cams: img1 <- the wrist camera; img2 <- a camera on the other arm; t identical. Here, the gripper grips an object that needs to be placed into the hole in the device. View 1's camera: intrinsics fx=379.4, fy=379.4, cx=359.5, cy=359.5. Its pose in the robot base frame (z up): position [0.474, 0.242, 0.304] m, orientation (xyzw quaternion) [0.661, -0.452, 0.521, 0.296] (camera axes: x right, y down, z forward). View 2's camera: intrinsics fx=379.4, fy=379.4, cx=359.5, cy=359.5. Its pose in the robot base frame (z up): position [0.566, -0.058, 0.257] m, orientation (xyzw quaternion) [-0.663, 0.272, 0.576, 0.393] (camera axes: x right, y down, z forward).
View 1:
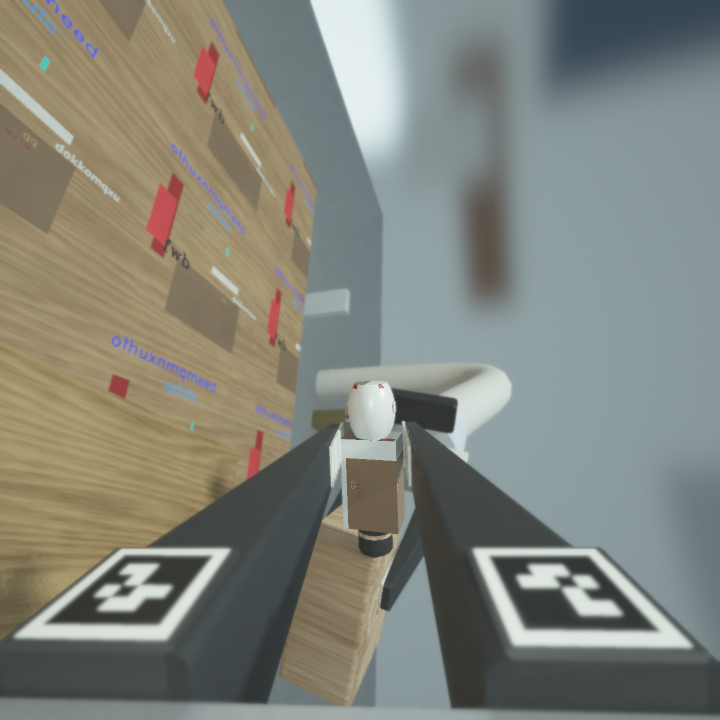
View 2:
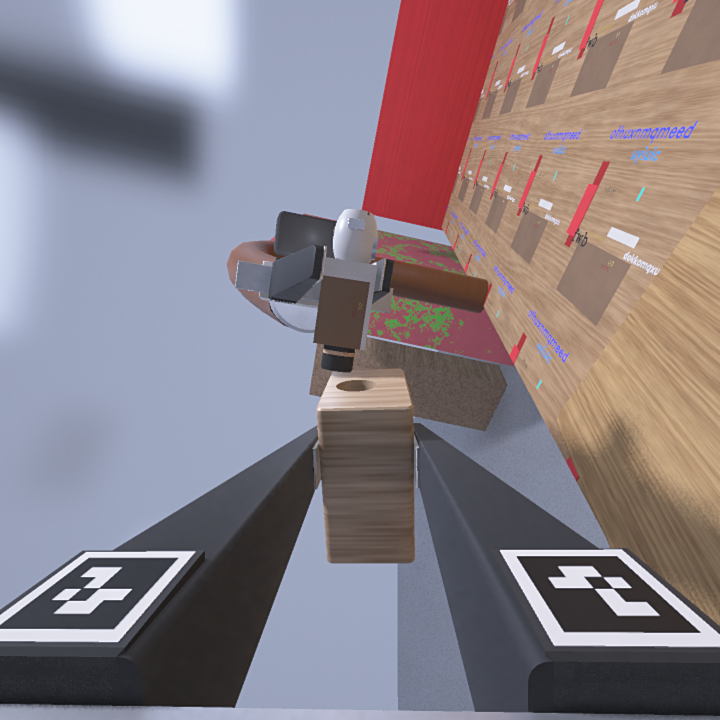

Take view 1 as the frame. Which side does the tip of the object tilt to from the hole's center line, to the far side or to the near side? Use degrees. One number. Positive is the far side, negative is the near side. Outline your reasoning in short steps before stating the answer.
If it were straight, the object would be seen about 66° from end-on
It's seen about 60° from end-on
Its rear end leans 66 - 60 = 6° to the near side, so its tip points to the far side
Final answer: 6
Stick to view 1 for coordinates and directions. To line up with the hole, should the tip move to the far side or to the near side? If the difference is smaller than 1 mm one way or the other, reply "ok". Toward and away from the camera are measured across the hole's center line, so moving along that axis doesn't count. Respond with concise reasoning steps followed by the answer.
View 1: tip at x=375, y=547, hole at x=366, y=528
View 2: tip at x=336, y=369, hole at x=356, y=385
Let g be the gap along the axis, d the offset away from view 1's camera, and s the offset to the right in view 1
s ≈ 5.5 mm
In view 1 it looks -6.3 mm out along the axis: 0.93 g + 0.38 d - 0.01 s = -6.3
In view 2 it looks 7.2 mm out along the axis: 0.96 g - 0.28 d - 0.04 s = 7.2
Solving: g = 1.7 mm, d = -20.6 mm
Final answer: far side
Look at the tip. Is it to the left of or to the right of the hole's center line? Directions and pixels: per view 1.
right
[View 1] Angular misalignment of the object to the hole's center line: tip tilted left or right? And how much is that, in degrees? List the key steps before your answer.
Tip at x=375, y=547
50 mm back along its center line: x=371, y=425
If it were straight, that would be at x=398, y=425
The difference has a component of 26.1 px left
At about 2.51 px/mm, that's 26.1 / 2.51 = 10.4 mm
Its rear end leans asin(10.4 / 50) = 12° that way, so its tip points right
Final answer: right, 12 degrees
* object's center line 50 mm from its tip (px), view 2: x=353, y=254
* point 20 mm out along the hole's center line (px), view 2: x=354, y=334
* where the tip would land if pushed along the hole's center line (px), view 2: x=336, y=373
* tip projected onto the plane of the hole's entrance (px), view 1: x=375, y=551
